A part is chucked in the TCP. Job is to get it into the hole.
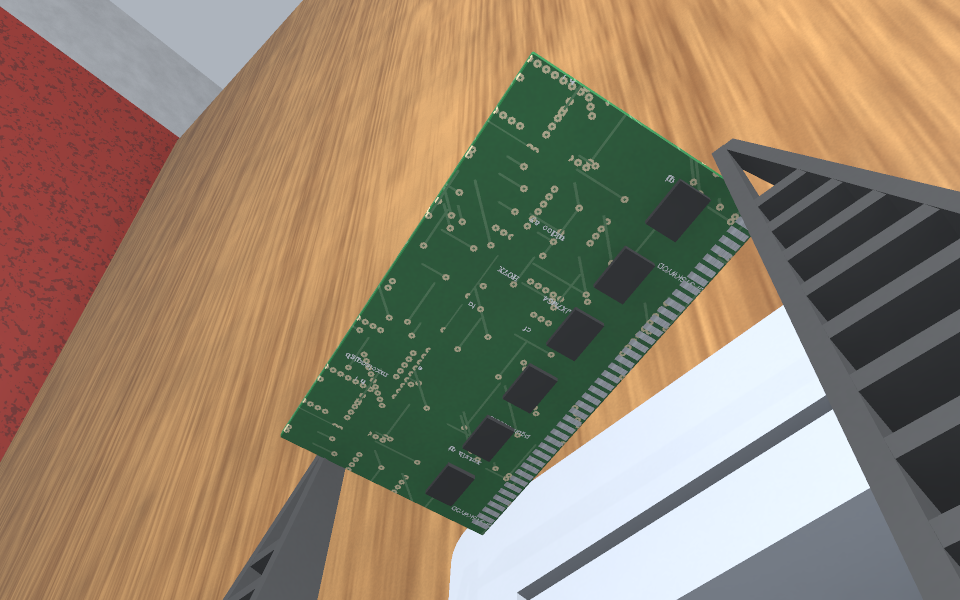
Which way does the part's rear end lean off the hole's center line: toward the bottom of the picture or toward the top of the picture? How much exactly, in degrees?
12 degrees down
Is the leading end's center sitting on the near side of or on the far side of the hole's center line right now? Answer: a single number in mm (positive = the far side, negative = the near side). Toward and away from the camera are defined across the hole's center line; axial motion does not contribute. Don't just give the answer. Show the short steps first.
Leading end at (609, 391), hole at (704, 481)
Gap along the axis ≈ 16.0 mm
Pushed straight in, it lands at (664, 440)
Its miss has a component of 56.4 px to the far side
Scale that way ≈ 3.53 px/mm
Offset = 56.4 / 3.53 = 16.0 mm
Answer: 16.0
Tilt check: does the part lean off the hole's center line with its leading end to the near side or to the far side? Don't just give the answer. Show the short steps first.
If it were straight, the part would be seen about 59° from end-on
It's seen about 66° from end-on
Its rear end leans 66 - 59 = 7° to the far side, so its leading end points to the near side
Answer: near side
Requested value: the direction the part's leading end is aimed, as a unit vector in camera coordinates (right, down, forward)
[0.85, 0.48, 0.24]
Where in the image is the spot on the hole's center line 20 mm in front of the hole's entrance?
(629, 414)
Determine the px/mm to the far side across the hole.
3.9
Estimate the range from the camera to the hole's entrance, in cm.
15.3 cm
